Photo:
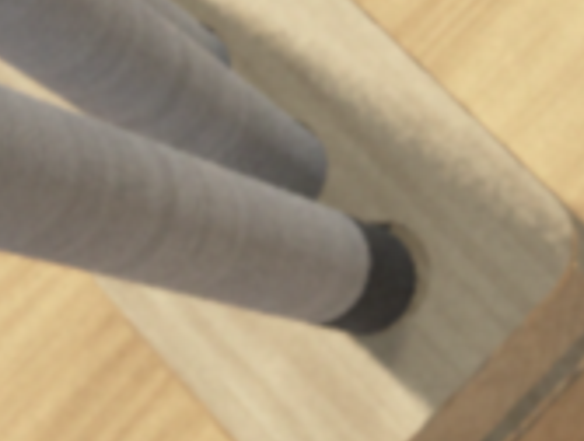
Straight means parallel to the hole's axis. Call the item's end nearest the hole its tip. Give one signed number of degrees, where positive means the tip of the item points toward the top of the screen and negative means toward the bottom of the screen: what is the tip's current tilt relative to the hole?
7.0
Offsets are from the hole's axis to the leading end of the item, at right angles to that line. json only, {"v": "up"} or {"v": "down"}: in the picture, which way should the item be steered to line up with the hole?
{"v": "up"}
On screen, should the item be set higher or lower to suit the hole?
higher
